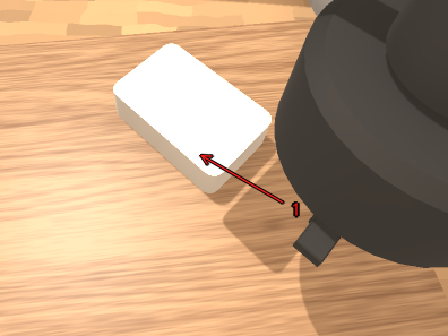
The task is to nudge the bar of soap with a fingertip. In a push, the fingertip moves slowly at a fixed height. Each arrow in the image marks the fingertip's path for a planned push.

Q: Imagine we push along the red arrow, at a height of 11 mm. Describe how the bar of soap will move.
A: It slides, and turns clockwise by about 10° (seen from above).
